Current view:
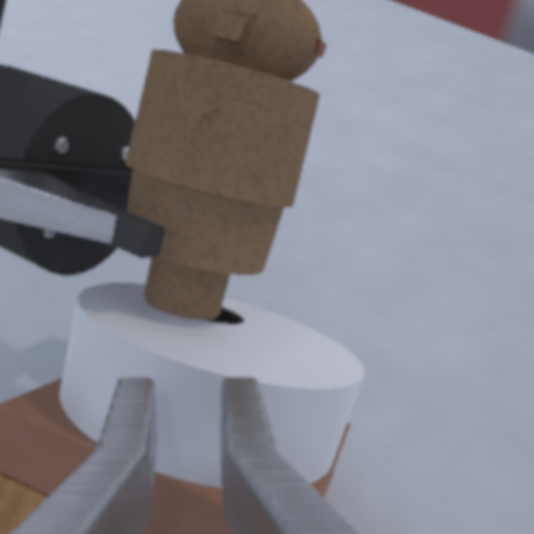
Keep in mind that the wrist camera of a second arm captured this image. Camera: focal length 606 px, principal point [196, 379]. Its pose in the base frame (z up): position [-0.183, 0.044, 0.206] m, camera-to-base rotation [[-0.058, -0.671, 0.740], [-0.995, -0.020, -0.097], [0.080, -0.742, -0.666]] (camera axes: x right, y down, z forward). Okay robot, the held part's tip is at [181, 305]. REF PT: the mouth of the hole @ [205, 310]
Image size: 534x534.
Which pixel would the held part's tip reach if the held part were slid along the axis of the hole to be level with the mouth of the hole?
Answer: [179, 312]

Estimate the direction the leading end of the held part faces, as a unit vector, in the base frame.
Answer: [-0.30, 0.18, -0.94]

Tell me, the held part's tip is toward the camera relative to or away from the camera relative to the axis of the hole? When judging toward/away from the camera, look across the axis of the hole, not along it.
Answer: toward

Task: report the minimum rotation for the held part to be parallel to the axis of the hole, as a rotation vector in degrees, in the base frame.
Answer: [1, 3, 0]

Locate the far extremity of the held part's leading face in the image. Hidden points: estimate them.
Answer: [184, 296]

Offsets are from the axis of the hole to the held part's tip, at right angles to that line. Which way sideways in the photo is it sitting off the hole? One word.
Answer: left

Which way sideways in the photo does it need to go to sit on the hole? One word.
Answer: right

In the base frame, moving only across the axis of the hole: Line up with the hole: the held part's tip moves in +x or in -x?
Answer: +x

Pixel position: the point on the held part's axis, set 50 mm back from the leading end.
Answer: [215, 161]

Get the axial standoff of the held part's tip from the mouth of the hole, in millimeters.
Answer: 2 mm

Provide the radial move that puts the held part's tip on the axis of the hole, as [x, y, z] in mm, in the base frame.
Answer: [9.8, -10.4, -5.9]

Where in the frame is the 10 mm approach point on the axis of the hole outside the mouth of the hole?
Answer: [212, 284]

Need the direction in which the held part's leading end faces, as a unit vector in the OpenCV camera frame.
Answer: [-0.23, 0.89, 0.39]

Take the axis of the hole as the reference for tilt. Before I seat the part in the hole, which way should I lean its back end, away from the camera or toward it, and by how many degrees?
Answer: Away from the camera, by 3 degrees.

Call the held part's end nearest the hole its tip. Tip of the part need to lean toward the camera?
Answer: Yes

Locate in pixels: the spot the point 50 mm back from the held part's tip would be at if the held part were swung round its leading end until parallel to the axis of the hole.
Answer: [217, 161]

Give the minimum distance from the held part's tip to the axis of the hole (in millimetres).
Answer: 15 mm

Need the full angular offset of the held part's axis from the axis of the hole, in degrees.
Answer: 3°
